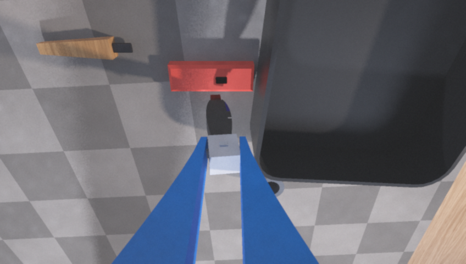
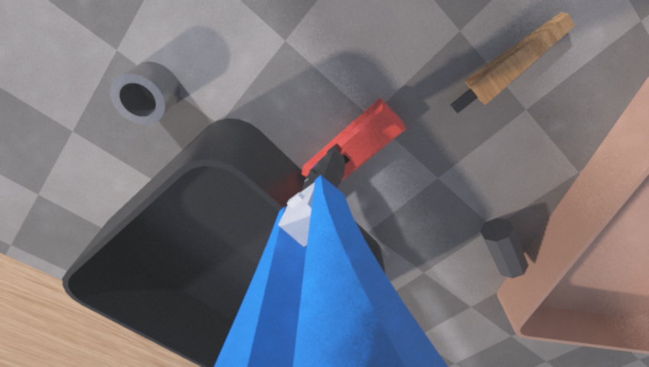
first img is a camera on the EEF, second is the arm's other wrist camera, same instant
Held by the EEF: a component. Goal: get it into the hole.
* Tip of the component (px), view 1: [215, 97]
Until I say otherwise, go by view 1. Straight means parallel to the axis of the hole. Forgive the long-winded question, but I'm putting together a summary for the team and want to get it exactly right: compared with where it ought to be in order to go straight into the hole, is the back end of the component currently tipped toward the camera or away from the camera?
Away
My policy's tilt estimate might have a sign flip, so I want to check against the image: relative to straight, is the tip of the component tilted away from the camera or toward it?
The tip is tilted toward the camera.
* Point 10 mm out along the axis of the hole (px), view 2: [342, 173]
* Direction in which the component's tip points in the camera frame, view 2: [0.20, -0.52, 0.83]
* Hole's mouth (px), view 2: [341, 161]
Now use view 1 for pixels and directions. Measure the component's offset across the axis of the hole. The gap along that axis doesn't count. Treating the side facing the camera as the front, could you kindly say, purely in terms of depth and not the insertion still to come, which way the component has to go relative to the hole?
Toward the front
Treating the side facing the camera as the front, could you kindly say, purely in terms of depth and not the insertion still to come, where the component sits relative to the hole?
Behind it
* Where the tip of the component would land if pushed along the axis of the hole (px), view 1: [215, 93]
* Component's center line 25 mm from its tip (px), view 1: [219, 124]
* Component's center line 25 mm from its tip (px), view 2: [323, 180]
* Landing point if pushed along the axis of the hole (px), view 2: [334, 144]
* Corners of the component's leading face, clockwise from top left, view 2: [327, 150], [337, 142], [342, 148], [332, 156]
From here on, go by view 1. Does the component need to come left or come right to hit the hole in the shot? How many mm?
Right, 2.8 mm
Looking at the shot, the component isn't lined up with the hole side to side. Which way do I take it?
Right
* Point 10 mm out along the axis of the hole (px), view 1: [221, 87]
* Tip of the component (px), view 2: [334, 149]
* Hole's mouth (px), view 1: [221, 80]
